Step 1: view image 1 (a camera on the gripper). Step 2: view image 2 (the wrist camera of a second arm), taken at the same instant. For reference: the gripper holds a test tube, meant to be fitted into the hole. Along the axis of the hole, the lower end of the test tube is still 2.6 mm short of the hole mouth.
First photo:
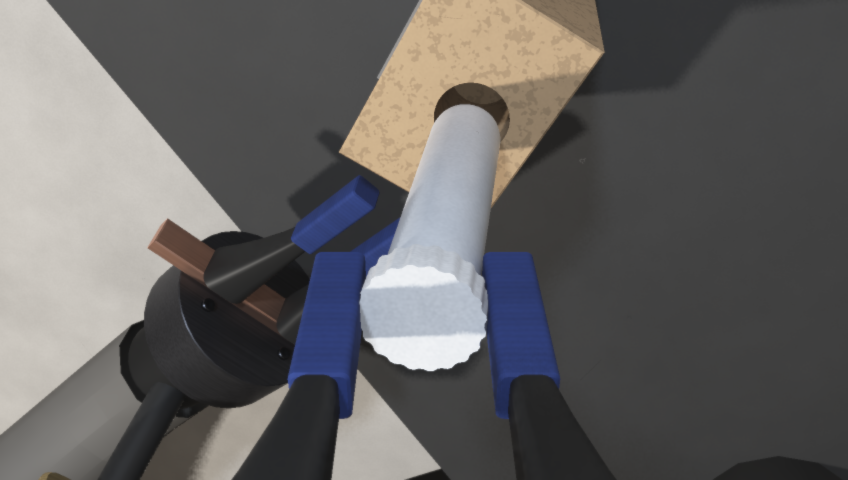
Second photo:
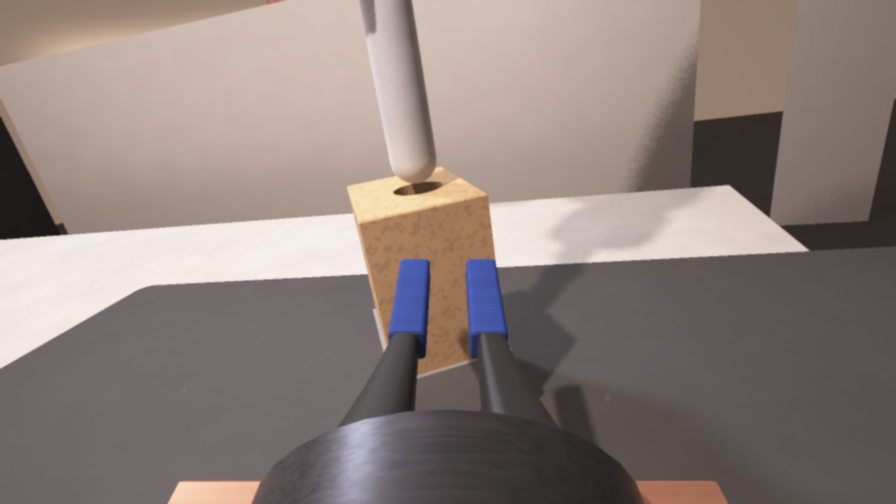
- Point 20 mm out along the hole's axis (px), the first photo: [463, 150]
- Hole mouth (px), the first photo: [471, 119]
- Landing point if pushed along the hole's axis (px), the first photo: [469, 122]
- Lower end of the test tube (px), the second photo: [417, 182]
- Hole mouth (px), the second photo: [418, 188]
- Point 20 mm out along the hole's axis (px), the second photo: [408, 137]
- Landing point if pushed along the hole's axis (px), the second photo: [418, 188]
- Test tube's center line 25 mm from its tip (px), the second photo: [405, 116]

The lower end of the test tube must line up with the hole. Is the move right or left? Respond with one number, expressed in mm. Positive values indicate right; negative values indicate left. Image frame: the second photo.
-0.2

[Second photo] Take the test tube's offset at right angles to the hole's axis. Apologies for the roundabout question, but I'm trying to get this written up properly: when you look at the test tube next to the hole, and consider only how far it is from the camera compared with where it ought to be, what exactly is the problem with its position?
It's too close to the camera

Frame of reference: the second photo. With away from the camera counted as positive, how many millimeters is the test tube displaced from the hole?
-1.1 mm
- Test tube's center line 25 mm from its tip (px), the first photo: [458, 168]
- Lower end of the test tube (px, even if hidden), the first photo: [468, 126]
